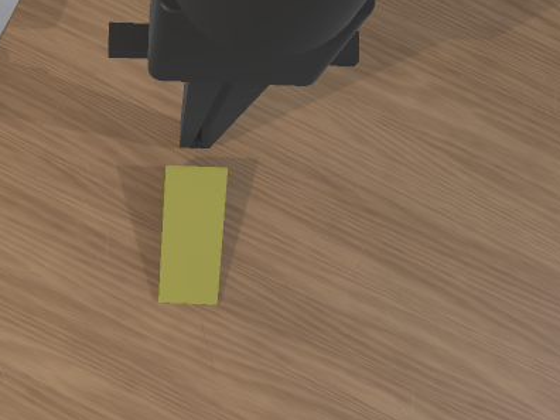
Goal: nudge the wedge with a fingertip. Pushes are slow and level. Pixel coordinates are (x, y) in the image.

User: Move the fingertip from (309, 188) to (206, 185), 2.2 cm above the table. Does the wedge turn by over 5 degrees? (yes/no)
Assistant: yes
